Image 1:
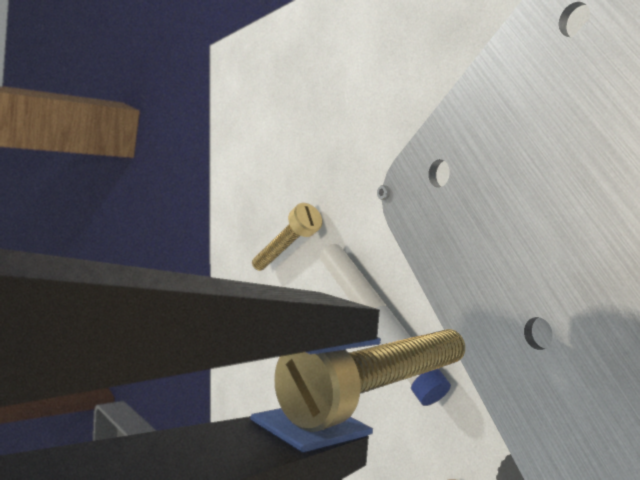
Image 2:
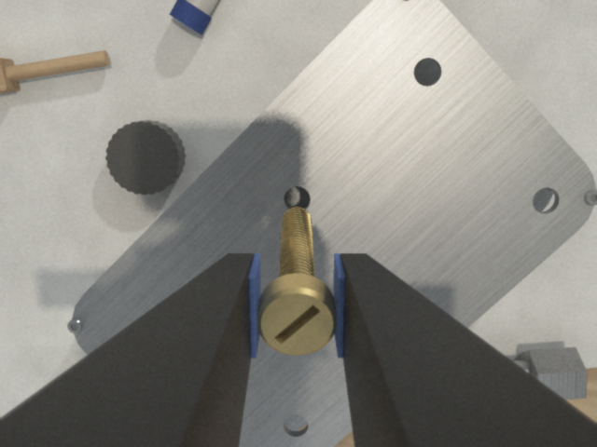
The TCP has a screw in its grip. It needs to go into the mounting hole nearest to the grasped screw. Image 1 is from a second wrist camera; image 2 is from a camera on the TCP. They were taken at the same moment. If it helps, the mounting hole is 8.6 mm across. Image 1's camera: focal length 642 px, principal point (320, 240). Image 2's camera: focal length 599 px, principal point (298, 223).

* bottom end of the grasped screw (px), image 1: (450, 345)
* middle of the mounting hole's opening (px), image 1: (537, 333)
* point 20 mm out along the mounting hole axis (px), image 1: (488, 340)
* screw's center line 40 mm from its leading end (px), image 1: (339, 377)
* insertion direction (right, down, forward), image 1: [0.80, 0.00, 0.60]
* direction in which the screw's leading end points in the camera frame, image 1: [0.66, -0.02, 0.75]
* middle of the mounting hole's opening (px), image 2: (297, 199)
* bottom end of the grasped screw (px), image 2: (296, 220)
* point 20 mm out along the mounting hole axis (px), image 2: (296, 211)
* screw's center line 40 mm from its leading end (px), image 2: (297, 297)
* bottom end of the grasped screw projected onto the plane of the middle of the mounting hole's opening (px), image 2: (297, 199)
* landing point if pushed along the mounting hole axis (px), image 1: (537, 333)
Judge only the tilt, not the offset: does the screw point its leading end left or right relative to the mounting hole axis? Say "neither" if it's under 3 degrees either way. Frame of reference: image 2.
neither
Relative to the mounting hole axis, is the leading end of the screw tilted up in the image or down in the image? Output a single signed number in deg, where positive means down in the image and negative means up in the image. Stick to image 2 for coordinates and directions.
-12
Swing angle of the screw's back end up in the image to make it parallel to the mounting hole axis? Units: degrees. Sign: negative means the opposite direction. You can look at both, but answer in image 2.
+12
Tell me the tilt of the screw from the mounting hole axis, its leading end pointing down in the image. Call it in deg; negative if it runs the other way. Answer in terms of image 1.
-4
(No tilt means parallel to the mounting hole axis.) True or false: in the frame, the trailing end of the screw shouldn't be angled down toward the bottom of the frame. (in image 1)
True
